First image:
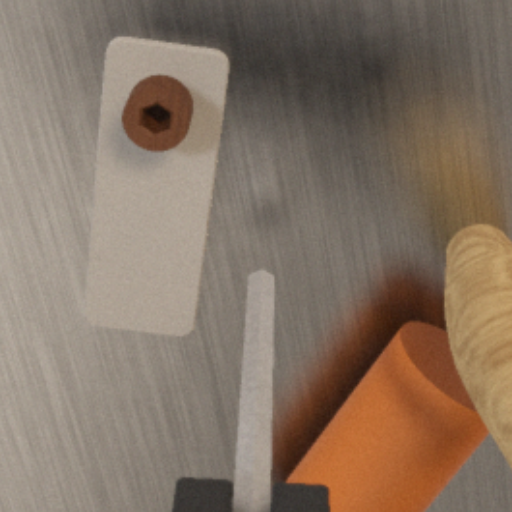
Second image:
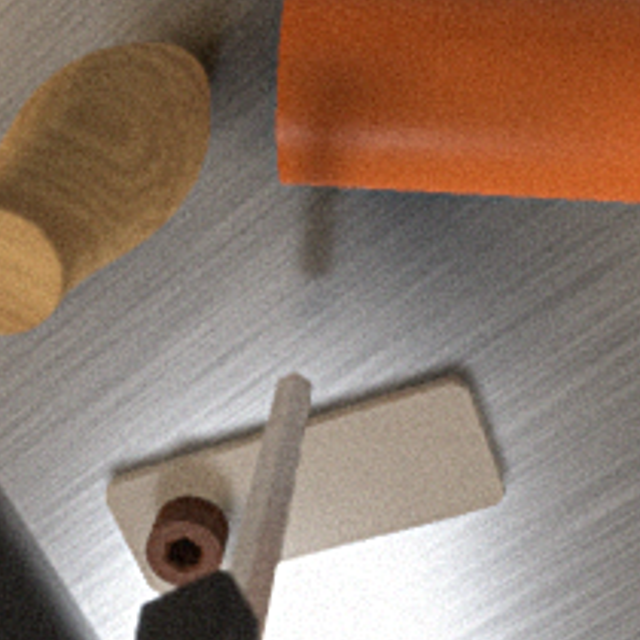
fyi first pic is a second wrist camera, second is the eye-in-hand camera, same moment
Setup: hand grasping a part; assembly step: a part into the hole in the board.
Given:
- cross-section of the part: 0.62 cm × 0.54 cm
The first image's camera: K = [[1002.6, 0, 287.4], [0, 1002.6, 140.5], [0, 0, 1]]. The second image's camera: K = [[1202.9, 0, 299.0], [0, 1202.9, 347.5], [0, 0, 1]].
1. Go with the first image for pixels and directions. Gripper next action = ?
Twist the part 5 degrees clockwise, as seen from its tail end. Move the part 26.2 mm left and 30.0 mm closer to the camera. Then push it straight in.
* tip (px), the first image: (261, 281)
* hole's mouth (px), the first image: (156, 120)
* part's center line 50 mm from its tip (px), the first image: (254, 436)
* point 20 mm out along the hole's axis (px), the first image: (142, 159)
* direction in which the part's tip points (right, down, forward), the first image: [0.00, -0.37, 0.93]
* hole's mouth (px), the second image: (183, 554)
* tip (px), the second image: (294, 388)
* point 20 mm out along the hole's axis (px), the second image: (161, 626)
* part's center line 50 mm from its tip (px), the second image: (254, 572)
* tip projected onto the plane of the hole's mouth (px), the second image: (297, 377)
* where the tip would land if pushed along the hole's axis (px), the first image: (261, 271)

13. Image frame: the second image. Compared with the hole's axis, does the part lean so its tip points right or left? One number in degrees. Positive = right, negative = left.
0

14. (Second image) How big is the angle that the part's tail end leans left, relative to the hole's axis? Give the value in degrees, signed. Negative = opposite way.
0
